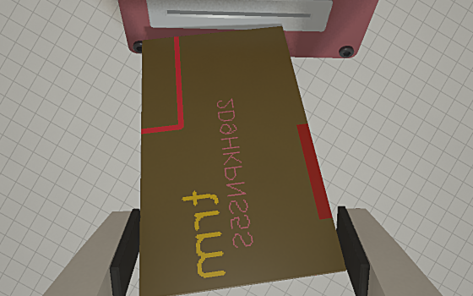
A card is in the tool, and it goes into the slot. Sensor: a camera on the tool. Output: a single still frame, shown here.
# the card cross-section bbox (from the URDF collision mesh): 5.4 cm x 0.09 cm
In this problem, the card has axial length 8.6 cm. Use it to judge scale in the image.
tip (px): (213, 33)
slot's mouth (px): (239, 15)
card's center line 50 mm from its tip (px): (228, 155)
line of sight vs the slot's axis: 43°
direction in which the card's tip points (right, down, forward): [-0.12, -0.79, 0.60]
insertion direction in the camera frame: [-0.01, -0.75, 0.66]
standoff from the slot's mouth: 4 mm
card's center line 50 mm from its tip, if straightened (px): (208, 150)
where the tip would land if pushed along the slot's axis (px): (213, 25)

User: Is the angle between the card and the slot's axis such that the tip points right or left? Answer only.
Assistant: left

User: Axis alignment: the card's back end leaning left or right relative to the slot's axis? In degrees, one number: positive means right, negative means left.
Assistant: 7

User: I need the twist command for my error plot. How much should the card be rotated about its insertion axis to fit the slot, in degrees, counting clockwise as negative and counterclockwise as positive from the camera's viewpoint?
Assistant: -3°

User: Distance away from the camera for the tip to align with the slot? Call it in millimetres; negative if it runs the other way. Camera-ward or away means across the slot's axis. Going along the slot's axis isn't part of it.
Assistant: -5

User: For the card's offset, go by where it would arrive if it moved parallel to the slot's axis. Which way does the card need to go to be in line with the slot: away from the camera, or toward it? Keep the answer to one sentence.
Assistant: It needs to go toward the camera.

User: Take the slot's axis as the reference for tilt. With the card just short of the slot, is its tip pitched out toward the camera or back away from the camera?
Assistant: Out toward the camera

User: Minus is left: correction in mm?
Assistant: 10 mm

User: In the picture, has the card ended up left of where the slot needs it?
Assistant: Yes
